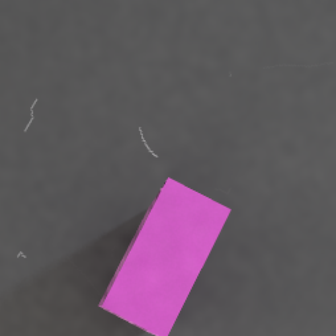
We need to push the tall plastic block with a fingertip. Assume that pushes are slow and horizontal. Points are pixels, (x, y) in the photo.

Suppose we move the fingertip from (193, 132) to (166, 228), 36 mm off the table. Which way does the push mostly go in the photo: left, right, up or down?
down

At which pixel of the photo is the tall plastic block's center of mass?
(156, 263)

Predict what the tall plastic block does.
It slides along with almost no turn.
